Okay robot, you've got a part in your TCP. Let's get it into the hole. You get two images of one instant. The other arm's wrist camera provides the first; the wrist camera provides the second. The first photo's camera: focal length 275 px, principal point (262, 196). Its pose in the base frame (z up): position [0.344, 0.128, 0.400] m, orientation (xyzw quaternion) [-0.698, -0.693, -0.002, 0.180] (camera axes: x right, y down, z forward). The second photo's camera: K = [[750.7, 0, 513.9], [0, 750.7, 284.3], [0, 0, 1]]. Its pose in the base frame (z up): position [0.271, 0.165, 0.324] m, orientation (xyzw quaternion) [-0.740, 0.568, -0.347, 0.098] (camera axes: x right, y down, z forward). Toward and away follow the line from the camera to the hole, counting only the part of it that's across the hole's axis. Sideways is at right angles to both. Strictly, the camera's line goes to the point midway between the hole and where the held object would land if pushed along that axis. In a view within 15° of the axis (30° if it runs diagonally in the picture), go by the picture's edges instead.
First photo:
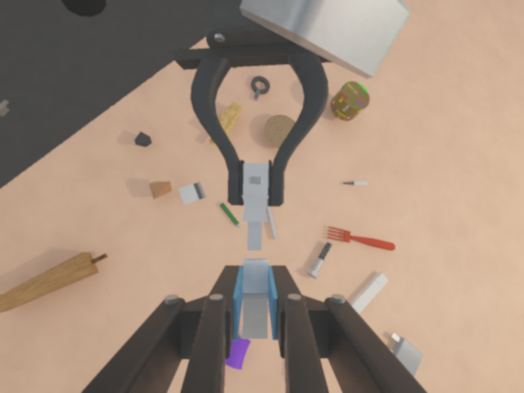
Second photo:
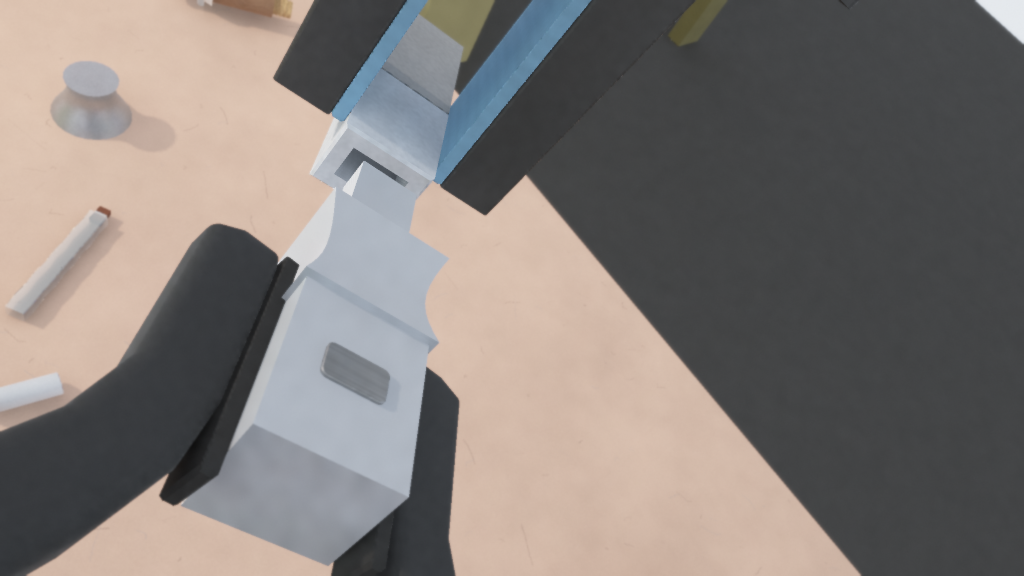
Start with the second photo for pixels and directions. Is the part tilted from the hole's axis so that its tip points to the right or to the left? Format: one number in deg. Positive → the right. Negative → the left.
-1

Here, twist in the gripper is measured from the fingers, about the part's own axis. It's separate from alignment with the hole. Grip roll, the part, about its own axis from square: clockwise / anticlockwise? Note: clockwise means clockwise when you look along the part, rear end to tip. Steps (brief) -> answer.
Across its tip, its midline runs from (354, 172) to (406, 206)
Square in the fingers, that would run from (357, 169) to (403, 209)
So it's rolled about 9° anticlockwise
So: anticlockwise

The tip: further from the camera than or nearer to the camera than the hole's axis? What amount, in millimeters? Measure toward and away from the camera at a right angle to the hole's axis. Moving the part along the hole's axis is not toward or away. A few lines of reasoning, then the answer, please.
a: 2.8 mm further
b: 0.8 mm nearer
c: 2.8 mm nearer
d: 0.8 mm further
The second photo: tip at (380, 189), hole at (371, 178)
The first photo: tip at (254, 249), hole at (255, 259)
Let g be the gap along the axis, d the offset away from the second photo's camera, and s the offset to the right in the second photo
s ≈ 1.5 mm
In the second photo it looks 1.0 mm out along the axis: 0.6 g + 0.8 d - 0.01 s = 1.0
In the first photo it looks 5.0 mm out along the axis: 0.99 g + 0.13 d - 0.04 s = 5.0
Solving: g = 5.5 mm, d = -2.8 mm
So: c

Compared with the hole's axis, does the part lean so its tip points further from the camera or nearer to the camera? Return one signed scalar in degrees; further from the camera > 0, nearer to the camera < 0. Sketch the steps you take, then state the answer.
If it were straight, the part would be seen about 37° from end-on
It's seen about 32° from end-on
Its rear end leans 37 - 32 = 5° nearer to the camera, so its tip points further from the camera
So: 5

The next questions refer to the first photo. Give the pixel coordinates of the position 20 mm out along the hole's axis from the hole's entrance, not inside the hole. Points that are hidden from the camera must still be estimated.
(255, 221)

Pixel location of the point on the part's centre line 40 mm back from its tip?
(256, 173)

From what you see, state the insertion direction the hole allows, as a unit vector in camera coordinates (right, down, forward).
[0.00, 1.00, -0.09]

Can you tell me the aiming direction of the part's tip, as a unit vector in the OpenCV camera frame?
[-0.02, 1.00, 0.01]

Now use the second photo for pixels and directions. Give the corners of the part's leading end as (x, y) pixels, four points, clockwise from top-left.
(364, 159), (416, 194), (396, 218), (344, 185)

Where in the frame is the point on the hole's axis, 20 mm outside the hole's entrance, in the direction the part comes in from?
(336, 283)

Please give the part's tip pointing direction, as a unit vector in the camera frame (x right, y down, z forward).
[0.00, -0.61, 0.79]

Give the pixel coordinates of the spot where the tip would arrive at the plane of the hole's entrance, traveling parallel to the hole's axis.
(388, 164)

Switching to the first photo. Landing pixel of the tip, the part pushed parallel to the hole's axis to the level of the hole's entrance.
(254, 260)
